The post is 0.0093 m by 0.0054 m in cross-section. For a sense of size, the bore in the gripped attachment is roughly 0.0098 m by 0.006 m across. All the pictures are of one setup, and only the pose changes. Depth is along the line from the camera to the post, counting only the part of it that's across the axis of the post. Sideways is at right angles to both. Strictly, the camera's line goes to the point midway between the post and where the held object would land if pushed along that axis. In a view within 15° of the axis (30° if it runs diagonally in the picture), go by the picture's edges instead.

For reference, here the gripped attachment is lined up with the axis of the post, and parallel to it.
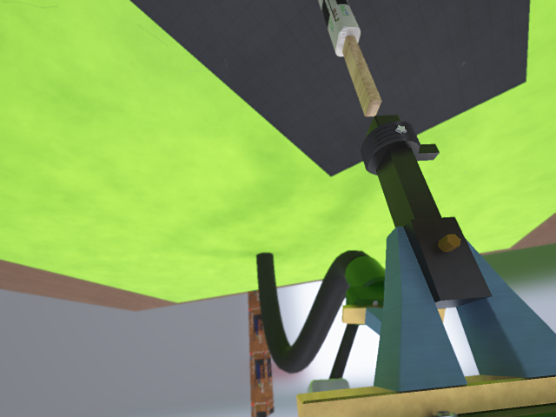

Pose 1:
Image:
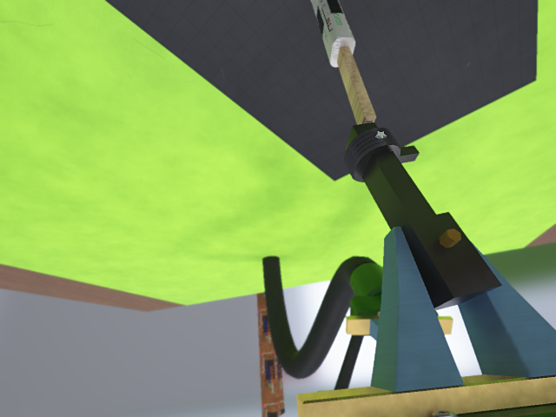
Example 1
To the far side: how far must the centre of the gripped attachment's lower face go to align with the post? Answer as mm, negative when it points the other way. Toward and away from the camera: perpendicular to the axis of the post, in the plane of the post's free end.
-1.8

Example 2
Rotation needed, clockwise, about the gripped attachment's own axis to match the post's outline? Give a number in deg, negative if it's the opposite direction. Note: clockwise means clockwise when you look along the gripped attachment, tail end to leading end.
-2

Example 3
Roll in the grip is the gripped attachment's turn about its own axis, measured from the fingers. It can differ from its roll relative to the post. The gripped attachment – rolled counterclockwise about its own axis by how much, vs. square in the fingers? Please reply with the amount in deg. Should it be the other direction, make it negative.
0

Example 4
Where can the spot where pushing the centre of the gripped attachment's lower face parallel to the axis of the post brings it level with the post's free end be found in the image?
(358, 133)

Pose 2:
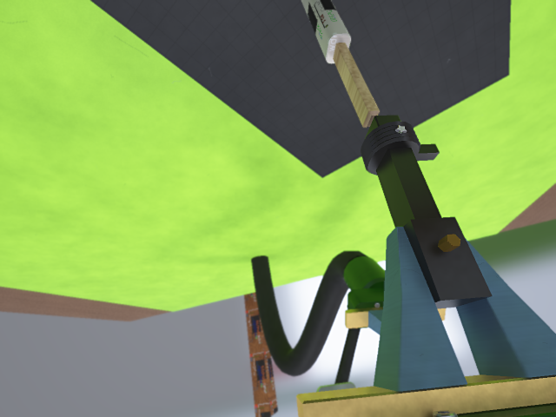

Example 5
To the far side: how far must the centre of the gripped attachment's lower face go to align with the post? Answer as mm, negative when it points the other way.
-1.3

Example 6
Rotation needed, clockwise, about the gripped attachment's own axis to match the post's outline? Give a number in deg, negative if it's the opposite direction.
0

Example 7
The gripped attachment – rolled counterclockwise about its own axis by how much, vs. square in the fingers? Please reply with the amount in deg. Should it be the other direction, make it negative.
0

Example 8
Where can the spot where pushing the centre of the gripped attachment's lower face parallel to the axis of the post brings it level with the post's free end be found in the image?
(376, 120)

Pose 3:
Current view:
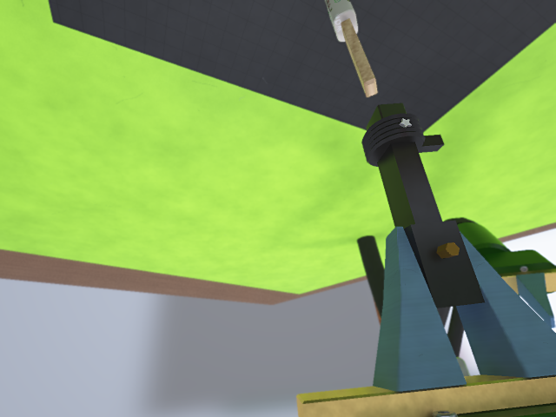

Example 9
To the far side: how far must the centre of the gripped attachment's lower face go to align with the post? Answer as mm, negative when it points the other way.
4.5

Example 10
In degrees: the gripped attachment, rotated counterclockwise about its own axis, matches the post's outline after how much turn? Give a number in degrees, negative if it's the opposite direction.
25

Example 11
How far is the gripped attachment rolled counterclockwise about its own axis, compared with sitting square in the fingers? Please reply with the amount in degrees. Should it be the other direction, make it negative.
1

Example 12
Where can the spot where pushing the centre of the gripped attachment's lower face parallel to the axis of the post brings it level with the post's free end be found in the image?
(369, 82)

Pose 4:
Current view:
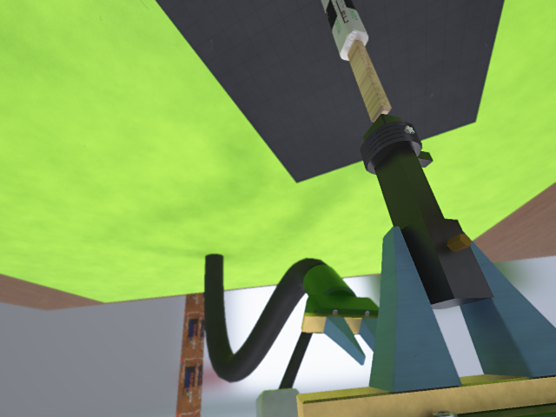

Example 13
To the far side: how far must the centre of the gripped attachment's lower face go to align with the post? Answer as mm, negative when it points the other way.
1.6

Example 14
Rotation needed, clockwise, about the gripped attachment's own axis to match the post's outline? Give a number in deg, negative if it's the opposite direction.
-3

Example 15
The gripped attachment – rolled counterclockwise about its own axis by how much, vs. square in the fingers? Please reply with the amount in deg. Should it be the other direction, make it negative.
-16

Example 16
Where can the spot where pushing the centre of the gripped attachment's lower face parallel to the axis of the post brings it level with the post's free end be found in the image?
(376, 116)

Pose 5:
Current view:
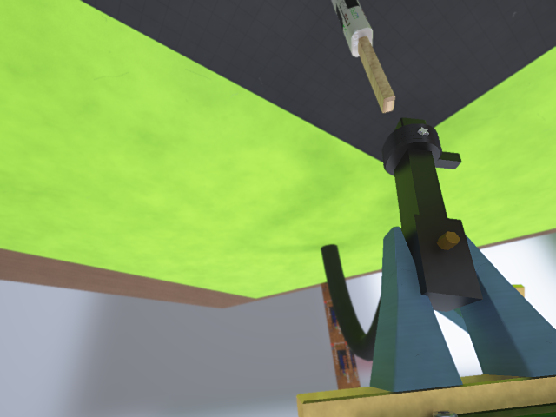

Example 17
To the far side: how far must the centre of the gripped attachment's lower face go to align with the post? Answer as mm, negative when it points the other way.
2.2

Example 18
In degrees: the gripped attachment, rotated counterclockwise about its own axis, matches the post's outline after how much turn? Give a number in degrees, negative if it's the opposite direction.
16

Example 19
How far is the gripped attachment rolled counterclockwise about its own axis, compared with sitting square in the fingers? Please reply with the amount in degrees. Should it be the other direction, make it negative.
0

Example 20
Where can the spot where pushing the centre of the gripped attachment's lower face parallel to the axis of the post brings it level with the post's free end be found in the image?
(392, 101)

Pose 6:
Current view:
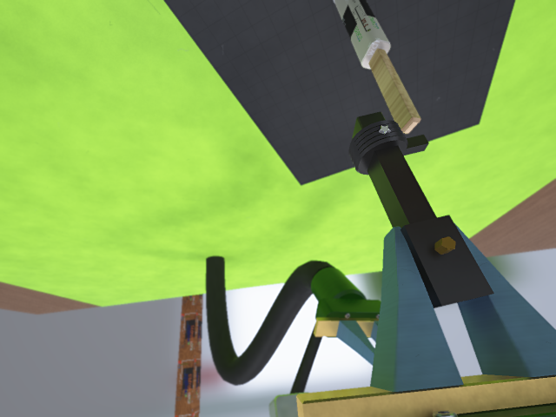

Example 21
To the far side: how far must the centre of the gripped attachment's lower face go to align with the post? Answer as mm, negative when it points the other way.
17.5

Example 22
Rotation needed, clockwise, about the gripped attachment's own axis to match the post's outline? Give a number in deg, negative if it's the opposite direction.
21

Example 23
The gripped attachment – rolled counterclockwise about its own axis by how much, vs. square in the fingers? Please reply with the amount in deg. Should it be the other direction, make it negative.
7

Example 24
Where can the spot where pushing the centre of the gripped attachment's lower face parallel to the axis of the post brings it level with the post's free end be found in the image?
(364, 123)

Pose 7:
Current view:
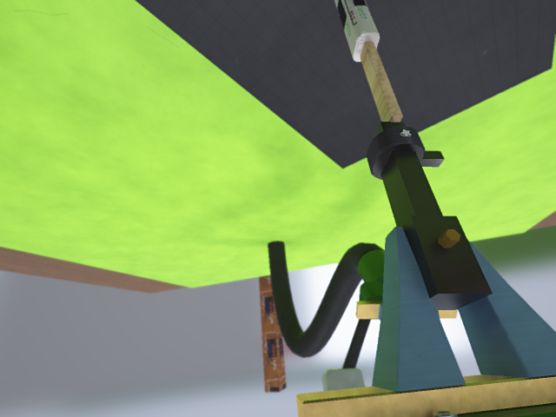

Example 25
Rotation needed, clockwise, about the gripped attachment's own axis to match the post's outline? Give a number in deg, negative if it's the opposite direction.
-2

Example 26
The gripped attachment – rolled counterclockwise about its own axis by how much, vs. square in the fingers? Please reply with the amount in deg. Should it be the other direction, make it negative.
0

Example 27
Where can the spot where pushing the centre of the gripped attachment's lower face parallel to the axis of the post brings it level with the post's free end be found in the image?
(384, 128)
